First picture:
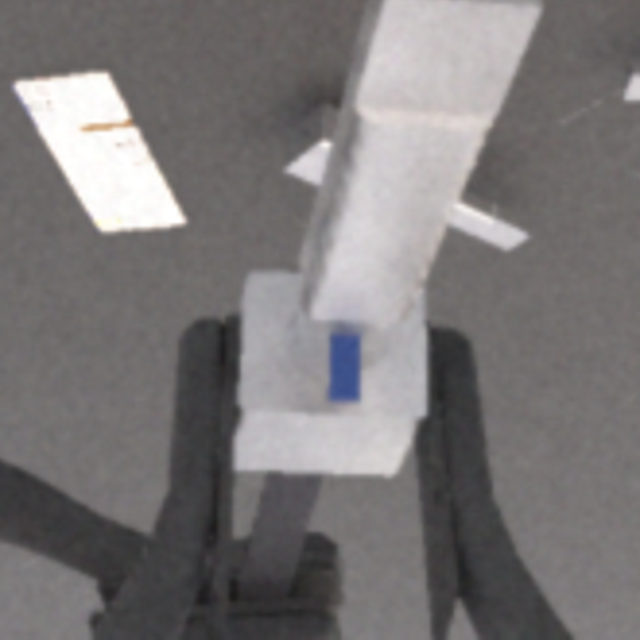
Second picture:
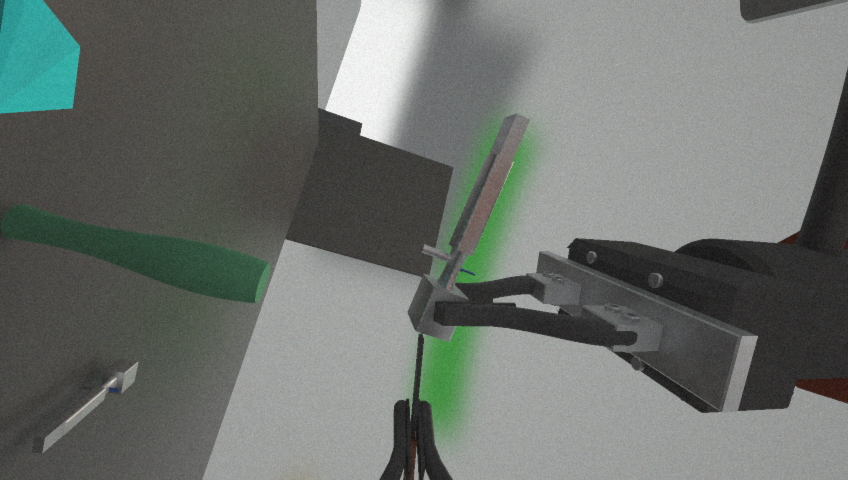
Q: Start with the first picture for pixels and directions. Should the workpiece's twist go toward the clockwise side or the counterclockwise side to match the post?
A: clockwise
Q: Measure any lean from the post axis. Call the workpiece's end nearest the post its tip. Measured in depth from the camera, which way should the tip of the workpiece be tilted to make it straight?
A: Toward the camera
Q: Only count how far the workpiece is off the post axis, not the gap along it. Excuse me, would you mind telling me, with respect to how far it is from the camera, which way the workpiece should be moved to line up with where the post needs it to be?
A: Farther from the camera
